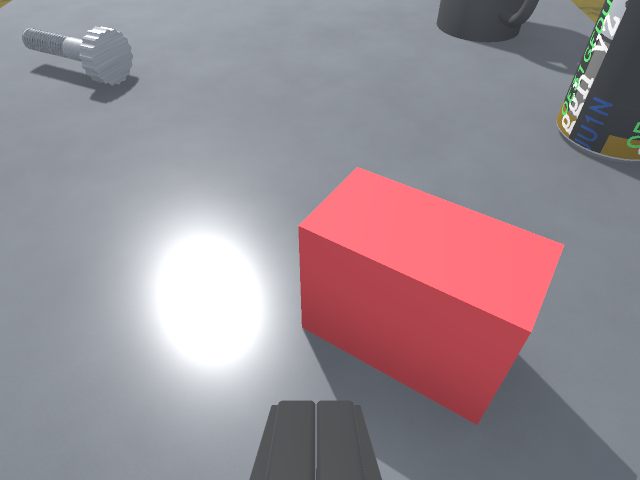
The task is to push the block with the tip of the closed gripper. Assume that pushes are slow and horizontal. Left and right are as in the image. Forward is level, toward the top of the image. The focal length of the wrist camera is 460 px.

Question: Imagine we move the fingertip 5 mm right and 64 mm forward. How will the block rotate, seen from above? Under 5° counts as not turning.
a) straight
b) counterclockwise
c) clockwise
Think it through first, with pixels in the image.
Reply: The push goes from [315, 420] to [331, 249].
In the image, it goes mostly up.
The center of mass is at [415, 291]. Projected to the push's height, it's at [419, 273].
The push's line passes left of the center of mass.
Pushing up, left of the center of mass, turns it clockwise.
Answer: c
